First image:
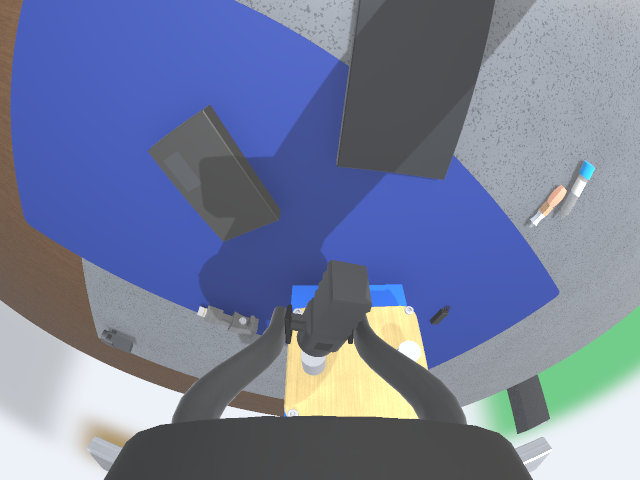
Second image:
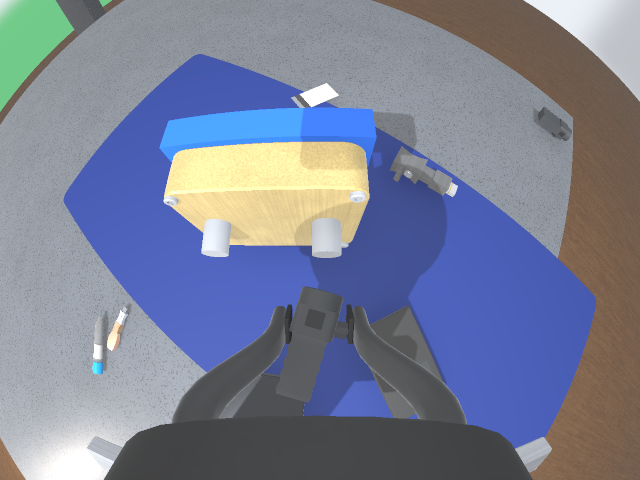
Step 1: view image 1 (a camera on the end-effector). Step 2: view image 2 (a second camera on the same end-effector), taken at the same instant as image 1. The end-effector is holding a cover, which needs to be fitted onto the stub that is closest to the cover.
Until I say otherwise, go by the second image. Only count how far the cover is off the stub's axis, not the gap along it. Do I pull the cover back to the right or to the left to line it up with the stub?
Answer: right
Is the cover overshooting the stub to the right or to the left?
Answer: left
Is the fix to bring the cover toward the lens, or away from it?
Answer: Toward the lens, 2 mm.
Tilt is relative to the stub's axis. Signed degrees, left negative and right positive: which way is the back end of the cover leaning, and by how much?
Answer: -16°
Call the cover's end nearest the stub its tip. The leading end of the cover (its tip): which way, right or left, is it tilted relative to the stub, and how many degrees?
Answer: Right, 16°
